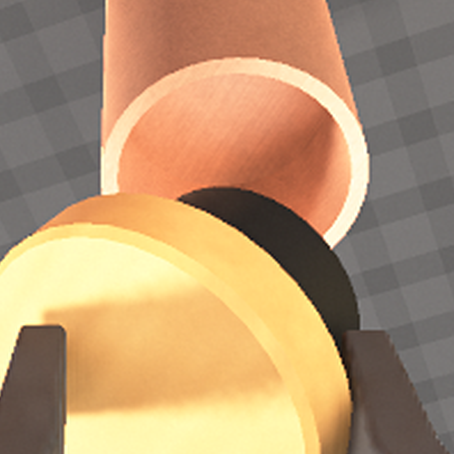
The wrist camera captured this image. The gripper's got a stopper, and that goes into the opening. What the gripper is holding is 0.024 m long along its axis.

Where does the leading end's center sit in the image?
(248, 296)
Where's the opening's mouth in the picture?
(233, 178)
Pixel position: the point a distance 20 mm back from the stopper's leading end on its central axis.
(154, 387)
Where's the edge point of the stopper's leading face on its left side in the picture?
(146, 277)
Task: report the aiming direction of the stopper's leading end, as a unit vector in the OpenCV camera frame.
[0.56, -0.44, 0.70]
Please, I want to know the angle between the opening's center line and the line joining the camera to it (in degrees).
31 degrees
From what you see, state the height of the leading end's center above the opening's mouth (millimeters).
26 mm
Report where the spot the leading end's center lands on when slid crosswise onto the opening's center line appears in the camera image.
(248, 296)
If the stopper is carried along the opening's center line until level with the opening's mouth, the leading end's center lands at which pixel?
(233, 178)
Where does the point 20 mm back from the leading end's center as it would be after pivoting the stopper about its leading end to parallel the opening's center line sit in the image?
(261, 411)
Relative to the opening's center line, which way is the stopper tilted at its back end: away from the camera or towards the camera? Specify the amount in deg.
Towards, 6 degrees
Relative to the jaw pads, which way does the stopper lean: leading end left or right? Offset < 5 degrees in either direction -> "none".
Right
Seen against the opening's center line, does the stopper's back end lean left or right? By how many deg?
Left, 32 degrees
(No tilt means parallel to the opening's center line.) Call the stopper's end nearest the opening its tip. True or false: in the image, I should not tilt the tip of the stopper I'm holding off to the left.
False
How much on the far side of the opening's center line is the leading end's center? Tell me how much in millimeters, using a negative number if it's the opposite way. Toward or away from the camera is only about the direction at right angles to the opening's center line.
0
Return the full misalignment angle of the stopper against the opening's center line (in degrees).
33 degrees
